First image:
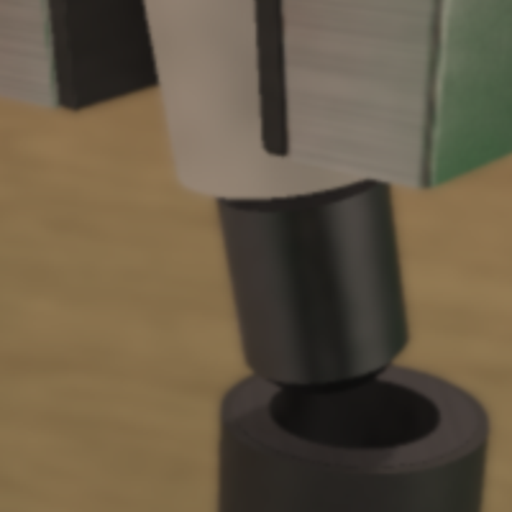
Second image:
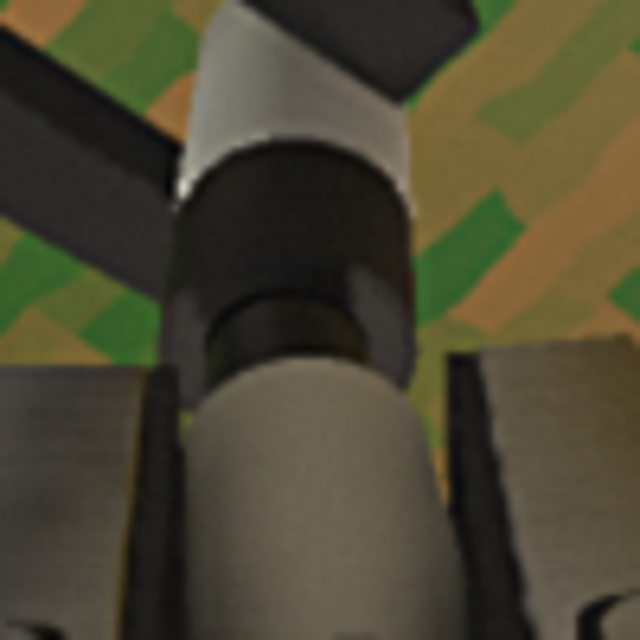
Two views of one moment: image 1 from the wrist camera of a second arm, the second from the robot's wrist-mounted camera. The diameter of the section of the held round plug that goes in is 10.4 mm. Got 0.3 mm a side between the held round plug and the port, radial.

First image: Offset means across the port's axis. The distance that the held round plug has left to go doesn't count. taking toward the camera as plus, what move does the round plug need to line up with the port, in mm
-1.9 mm

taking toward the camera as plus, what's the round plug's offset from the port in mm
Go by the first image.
+1.9 mm

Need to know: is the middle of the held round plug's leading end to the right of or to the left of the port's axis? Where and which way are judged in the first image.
left

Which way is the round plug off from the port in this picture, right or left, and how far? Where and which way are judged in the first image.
Left, 1.7 mm

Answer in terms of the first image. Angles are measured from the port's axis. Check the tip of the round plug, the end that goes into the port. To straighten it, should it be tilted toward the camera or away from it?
Toward the camera

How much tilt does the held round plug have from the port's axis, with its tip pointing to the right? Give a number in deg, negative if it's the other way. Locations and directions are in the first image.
10

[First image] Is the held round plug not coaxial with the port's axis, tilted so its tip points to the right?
yes
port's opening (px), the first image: [354, 411]
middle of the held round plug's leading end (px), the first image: [329, 367]
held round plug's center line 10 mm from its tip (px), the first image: [306, 217]
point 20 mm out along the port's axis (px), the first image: [371, 106]
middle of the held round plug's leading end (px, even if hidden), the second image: [285, 356]
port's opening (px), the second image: [286, 353]
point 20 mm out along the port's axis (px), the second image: [276, 543]
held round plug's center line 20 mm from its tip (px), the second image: [312, 512]
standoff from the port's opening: 3.8 mm
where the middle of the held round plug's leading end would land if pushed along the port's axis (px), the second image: [287, 323]
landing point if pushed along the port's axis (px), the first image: [326, 422]

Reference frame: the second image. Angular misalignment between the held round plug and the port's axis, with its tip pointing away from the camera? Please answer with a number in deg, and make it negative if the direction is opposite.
9

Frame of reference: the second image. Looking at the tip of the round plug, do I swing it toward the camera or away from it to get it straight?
Toward

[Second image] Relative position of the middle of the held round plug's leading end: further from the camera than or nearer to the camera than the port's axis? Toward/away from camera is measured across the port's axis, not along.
nearer

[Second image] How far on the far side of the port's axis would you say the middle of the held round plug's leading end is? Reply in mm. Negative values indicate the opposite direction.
-2.5
